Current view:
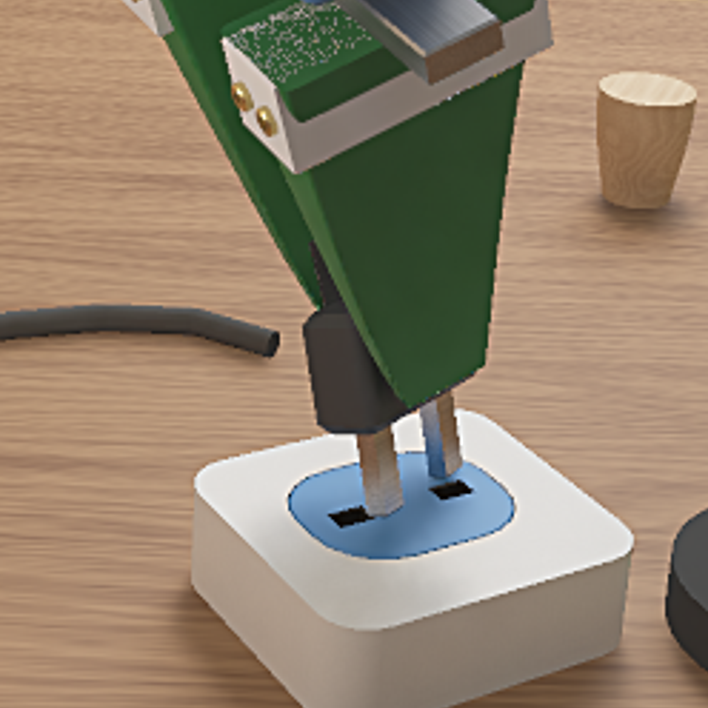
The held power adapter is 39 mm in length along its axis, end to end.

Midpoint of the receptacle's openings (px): (402,503)
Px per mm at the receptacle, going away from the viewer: 2.8
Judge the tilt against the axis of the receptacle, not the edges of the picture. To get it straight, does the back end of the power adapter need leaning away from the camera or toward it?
Toward the camera
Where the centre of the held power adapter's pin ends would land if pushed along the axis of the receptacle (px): (416,500)
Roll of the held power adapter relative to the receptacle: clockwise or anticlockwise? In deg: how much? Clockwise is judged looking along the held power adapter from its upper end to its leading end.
27° anticlockwise
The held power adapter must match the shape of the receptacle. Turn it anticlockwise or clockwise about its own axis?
Clockwise
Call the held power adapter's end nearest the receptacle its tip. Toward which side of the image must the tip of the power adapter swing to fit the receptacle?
Left
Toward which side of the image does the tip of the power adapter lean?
Right
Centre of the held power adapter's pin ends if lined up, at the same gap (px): (402,495)
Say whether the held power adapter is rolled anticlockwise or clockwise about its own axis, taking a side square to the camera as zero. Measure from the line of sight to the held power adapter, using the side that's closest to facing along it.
Clockwise
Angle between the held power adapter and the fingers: 30°
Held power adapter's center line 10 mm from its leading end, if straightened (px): (421,445)
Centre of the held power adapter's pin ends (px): (417,492)
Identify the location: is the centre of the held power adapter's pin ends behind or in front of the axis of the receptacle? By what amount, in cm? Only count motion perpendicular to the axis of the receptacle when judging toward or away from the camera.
0.14 cm behind
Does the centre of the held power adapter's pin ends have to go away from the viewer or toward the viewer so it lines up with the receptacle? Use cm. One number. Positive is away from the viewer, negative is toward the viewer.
-0.14
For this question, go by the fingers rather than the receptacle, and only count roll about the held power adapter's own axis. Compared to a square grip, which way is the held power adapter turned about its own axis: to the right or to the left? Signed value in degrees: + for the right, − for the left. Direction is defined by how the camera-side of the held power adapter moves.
28
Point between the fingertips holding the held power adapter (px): (397,337)
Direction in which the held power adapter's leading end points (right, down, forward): [0.14, 0.98, 0.13]
